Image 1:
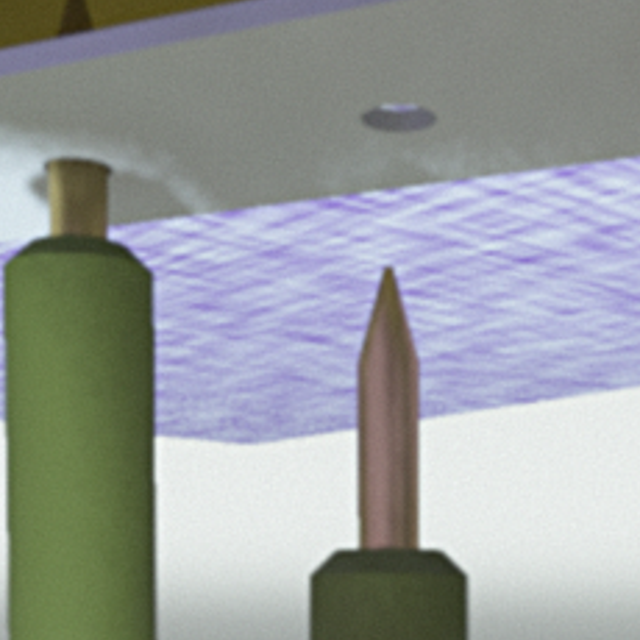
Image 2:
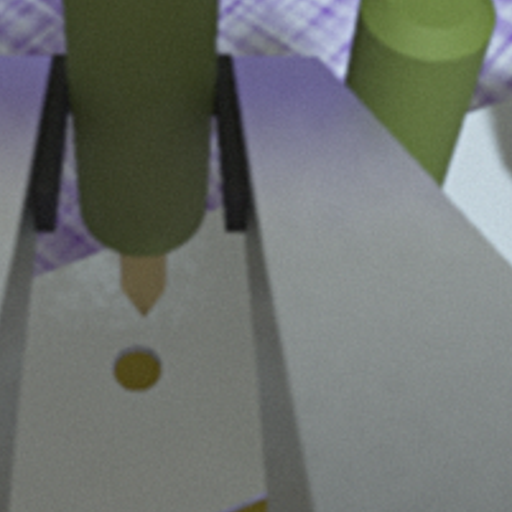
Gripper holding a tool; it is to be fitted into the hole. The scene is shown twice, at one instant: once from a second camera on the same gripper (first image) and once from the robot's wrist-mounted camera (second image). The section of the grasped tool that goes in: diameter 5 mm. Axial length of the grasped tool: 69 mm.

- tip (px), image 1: (388, 266)
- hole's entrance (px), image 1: (398, 119)
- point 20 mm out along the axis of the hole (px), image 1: (398, 386)
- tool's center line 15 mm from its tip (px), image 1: (388, 462)
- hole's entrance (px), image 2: (137, 368)
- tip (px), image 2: (143, 314)
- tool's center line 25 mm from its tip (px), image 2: (142, 193)
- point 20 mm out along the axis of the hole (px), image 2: (135, 285)
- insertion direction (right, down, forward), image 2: [0.00, 0.67, 0.74]
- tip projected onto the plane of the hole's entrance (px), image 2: (144, 355)
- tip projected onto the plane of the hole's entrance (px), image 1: (388, 126)
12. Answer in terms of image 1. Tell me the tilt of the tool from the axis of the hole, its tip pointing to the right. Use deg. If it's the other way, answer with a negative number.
0
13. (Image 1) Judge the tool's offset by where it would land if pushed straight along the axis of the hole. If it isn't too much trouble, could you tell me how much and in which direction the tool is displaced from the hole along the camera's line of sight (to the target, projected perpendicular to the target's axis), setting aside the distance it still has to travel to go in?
2 mm away from the camera
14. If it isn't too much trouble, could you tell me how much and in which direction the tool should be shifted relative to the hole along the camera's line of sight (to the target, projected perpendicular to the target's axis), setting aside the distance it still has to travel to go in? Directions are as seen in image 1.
2 mm toward the camera
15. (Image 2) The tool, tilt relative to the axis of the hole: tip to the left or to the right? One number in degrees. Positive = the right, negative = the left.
0
